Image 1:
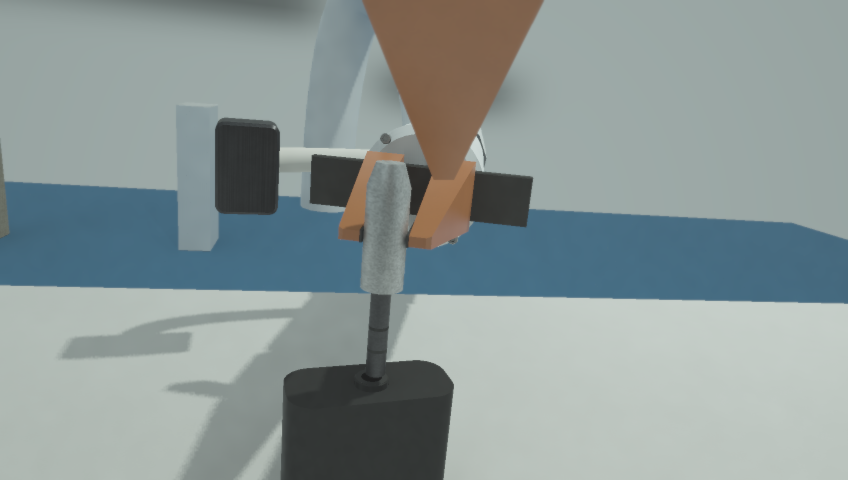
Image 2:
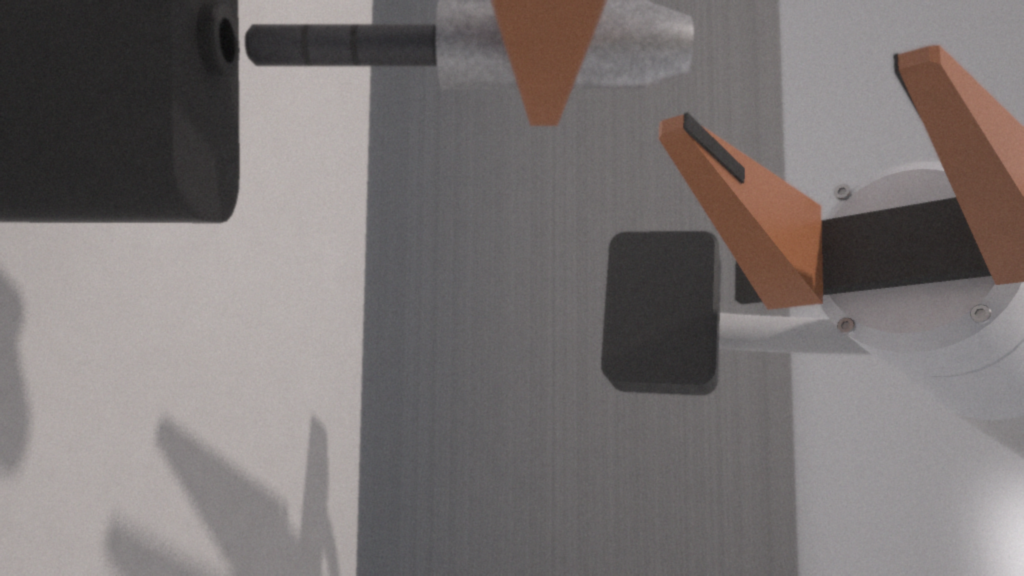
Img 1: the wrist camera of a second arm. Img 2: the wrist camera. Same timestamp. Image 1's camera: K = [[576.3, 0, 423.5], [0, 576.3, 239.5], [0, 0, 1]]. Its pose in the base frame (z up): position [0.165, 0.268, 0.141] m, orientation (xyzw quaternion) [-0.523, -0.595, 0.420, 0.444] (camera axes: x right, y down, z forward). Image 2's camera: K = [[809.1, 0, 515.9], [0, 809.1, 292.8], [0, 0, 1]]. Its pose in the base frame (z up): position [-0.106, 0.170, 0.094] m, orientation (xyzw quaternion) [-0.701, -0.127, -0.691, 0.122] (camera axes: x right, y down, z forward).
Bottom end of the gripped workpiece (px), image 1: [375, 375]
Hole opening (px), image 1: [371, 376]
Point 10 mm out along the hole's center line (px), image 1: [373, 348]
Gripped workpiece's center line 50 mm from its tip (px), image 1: [386, 223]
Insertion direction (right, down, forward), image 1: [-0.09, 0.96, 0.25]
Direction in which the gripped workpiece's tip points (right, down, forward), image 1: [-0.09, 0.96, 0.25]
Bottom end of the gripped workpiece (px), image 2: [249, 45]
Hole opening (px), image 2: [227, 40]
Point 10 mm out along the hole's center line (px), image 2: [292, 40]
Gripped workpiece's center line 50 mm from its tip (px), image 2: [569, 45]
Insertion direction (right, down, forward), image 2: [-1.00, 0.00, 0.02]
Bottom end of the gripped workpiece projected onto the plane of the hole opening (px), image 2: [234, 45]
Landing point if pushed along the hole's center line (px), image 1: [374, 381]
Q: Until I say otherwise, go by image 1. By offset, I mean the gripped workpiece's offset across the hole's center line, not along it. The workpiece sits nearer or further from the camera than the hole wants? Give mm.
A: Nearer, 3 mm.
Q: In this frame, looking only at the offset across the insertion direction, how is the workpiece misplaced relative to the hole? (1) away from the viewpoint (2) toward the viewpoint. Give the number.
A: 2
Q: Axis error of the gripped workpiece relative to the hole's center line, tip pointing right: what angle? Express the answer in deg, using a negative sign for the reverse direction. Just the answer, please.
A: 0
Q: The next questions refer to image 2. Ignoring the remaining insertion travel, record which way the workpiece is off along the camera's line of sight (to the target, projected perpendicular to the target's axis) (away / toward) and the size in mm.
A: Away, 3 mm
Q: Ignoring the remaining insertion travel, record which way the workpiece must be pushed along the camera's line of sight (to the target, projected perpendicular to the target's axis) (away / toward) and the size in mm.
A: Toward, 3 mm
